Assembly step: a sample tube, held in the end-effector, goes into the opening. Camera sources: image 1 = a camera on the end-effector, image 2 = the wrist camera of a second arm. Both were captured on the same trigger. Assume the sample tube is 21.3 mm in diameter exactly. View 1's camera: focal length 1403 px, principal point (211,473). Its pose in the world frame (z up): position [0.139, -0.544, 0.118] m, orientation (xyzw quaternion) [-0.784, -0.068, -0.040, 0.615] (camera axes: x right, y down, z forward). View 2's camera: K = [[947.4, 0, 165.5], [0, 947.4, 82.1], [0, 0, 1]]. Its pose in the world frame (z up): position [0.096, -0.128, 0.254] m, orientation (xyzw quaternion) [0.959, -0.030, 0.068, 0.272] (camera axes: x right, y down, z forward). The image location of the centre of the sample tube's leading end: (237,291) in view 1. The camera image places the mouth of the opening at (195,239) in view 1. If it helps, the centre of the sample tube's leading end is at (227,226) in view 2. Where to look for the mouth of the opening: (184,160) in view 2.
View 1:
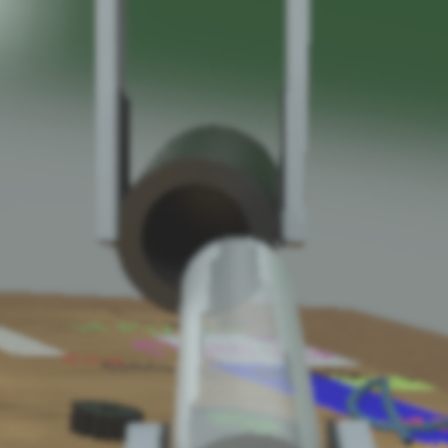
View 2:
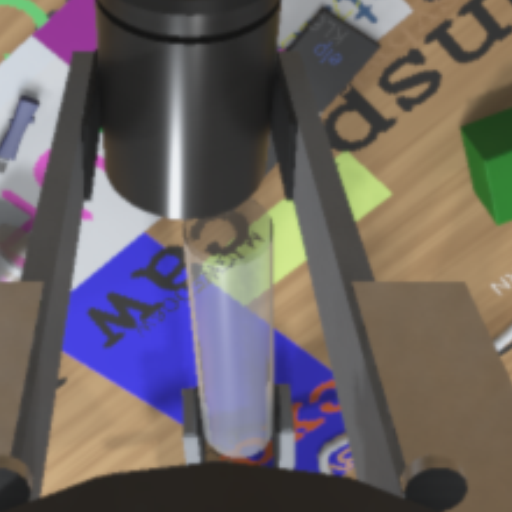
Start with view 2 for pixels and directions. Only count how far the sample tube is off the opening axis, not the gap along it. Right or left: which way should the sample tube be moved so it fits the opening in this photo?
left
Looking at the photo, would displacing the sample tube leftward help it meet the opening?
Yes
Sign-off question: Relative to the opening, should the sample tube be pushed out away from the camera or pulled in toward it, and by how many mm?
In toward the camera, 5.4 mm
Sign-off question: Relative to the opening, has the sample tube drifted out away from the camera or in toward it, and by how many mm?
Out away from the camera, 5.4 mm
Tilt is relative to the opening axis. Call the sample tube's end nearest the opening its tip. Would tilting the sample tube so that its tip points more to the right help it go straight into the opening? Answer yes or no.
yes
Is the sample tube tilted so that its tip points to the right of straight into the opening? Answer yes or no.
no
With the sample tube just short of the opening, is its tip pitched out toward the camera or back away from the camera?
Out toward the camera
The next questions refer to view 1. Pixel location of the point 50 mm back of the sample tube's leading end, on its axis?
(243,384)
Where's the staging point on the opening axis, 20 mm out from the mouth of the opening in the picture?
(186,260)
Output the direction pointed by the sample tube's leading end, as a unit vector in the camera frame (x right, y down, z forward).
[0.00, -0.42, 0.91]
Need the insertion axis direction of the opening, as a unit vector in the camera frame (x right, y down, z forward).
[0.08, -0.36, 0.93]
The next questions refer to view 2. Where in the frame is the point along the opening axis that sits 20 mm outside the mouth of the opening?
(183,224)
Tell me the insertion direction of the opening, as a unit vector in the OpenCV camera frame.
[0.00, -0.77, -0.63]
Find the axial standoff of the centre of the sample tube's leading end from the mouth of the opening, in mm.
25.9 mm
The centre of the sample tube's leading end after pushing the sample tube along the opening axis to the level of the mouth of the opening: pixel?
(232,144)
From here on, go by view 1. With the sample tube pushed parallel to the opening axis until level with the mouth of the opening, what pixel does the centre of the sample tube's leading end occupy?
(245,261)
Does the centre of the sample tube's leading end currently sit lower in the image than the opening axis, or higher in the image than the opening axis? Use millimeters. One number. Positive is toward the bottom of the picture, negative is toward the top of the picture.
+4.6
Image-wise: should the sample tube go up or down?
Up
